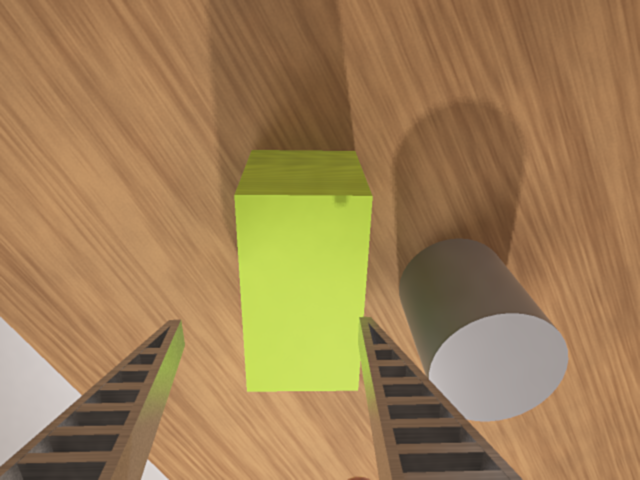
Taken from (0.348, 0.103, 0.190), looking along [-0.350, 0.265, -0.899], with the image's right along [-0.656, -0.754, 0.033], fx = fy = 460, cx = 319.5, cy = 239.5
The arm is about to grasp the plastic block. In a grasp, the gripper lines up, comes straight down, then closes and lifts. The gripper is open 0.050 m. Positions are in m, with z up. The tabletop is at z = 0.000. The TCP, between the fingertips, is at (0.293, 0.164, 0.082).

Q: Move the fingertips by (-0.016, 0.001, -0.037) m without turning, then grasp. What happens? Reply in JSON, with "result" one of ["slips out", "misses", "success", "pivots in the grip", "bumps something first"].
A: {"result": "success"}

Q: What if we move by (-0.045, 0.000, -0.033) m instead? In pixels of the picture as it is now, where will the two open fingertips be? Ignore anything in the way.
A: (293, 350) and (422, 348)

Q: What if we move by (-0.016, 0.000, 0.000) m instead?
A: (225, 365) and (392, 362)

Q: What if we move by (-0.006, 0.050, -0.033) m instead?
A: (127, 360) and (258, 357)

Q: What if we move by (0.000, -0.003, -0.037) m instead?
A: (212, 264) and (353, 262)
